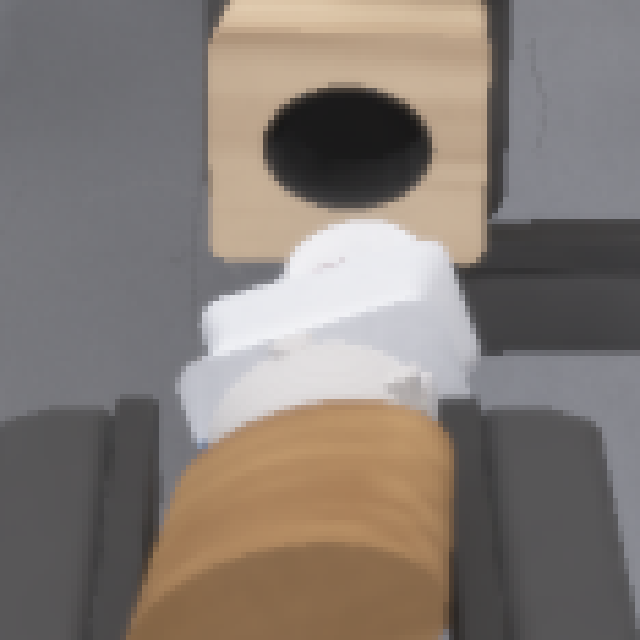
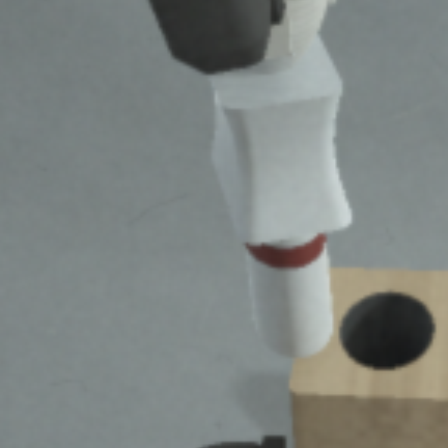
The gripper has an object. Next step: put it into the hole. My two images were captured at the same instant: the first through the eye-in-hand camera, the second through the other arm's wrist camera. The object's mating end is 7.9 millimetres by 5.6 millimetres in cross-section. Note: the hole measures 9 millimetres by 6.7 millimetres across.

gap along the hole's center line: 0.3 mm
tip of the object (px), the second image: (294, 326)
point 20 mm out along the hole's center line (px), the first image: (330, 242)

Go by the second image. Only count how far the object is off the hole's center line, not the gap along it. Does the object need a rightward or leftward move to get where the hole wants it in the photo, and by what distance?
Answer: Rightward, 6.7 mm

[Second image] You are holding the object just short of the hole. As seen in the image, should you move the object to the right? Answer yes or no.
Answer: Yes
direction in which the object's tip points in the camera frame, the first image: [0.06, -0.32, 0.94]
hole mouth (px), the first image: (347, 148)
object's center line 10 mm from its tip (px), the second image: (281, 208)

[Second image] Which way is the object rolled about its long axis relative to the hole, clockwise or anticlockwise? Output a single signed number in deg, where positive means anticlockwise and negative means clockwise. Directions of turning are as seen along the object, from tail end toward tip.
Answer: 19

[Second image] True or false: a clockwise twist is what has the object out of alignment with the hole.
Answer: False
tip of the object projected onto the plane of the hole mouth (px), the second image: (294, 329)
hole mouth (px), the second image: (387, 329)

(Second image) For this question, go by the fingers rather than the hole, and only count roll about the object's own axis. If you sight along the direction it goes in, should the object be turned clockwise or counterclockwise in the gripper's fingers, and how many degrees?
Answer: Clockwise, 19 degrees

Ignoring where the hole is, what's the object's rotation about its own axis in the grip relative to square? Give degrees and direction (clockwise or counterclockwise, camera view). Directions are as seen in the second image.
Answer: 19° counterclockwise

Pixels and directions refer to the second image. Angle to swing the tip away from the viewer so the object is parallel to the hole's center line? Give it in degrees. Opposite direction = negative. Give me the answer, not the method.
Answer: 1
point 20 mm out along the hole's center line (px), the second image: (382, 78)
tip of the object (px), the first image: (353, 270)
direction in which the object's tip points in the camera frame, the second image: [0.04, 0.75, 0.66]
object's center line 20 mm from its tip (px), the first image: (329, 394)
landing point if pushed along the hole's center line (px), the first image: (353, 268)

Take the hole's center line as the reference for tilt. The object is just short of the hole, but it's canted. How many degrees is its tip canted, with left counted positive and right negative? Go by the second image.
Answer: -2°

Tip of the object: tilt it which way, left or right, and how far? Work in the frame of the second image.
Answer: 2° to the left
